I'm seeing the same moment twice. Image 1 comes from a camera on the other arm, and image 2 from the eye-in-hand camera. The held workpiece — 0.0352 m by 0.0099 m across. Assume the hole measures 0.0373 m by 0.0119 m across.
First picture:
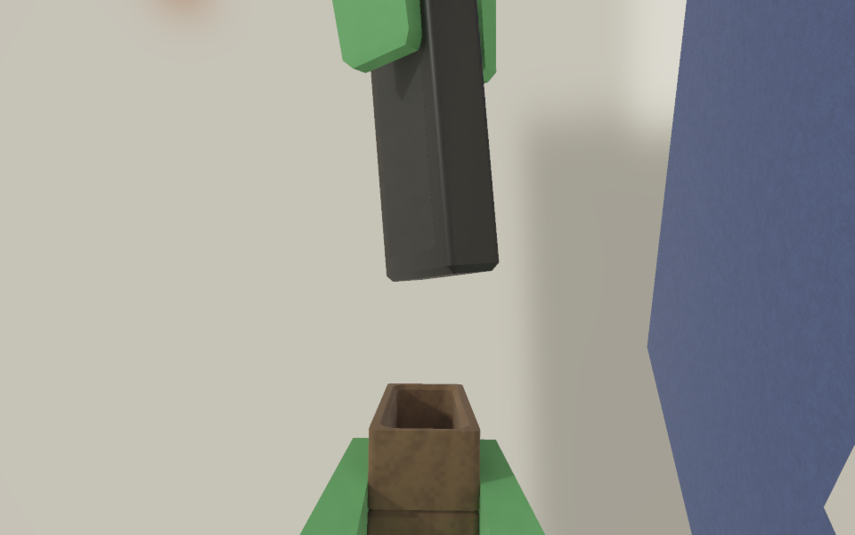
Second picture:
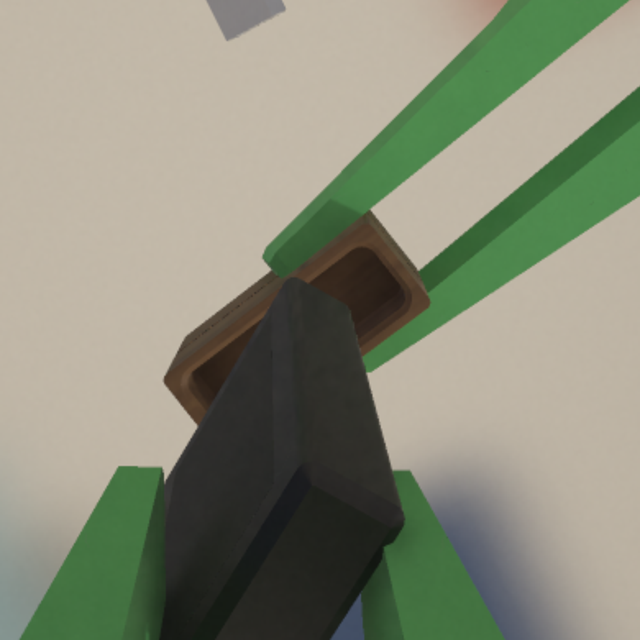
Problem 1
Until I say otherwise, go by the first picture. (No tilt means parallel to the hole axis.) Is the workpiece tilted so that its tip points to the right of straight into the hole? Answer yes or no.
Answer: yes

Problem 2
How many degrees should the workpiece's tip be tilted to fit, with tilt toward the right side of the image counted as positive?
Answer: -5°

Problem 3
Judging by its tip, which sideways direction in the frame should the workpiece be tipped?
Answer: Left

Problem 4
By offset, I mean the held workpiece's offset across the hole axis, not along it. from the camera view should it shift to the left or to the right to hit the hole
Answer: to the left

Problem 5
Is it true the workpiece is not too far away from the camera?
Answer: No
